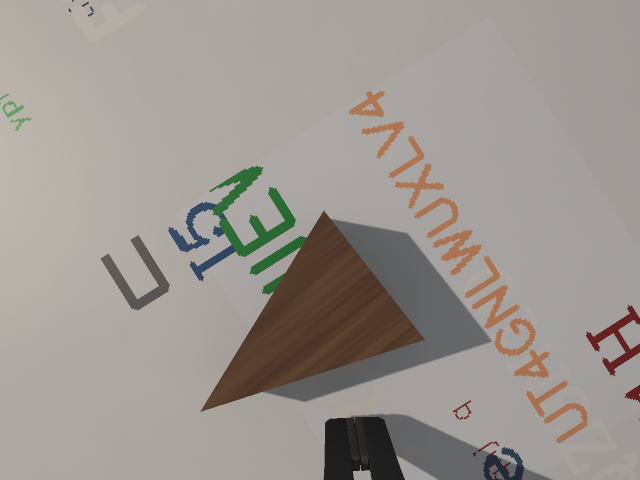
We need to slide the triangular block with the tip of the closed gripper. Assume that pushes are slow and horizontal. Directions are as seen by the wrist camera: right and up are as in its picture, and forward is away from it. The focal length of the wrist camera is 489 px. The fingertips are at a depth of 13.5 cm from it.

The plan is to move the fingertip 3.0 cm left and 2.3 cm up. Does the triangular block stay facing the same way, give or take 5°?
No.
